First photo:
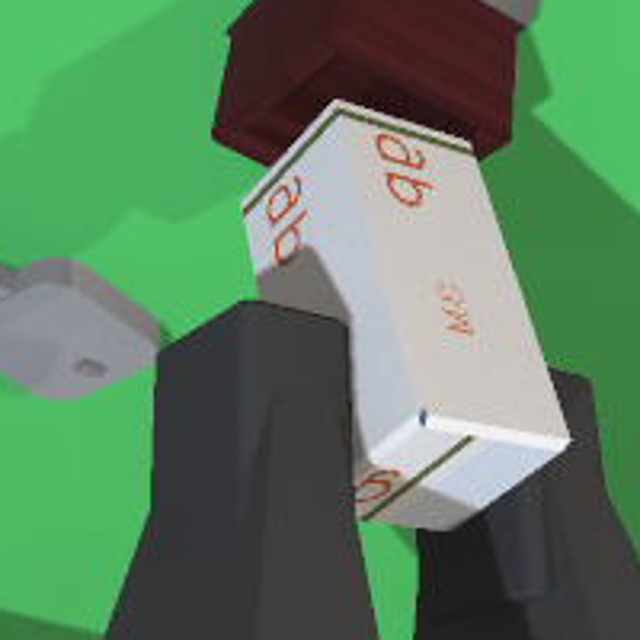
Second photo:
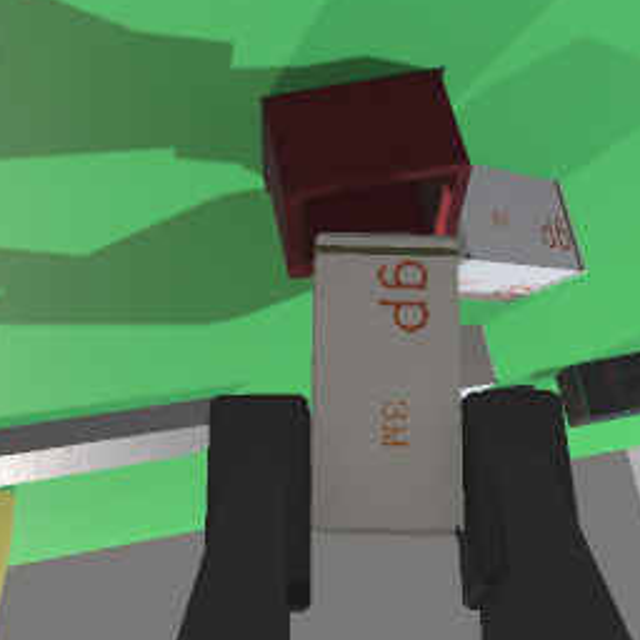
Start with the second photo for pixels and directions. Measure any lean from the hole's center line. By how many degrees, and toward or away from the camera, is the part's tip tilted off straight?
12 degrees, toward the camera.
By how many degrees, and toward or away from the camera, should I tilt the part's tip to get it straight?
12 degrees, away from the camera.
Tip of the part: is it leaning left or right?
Right.
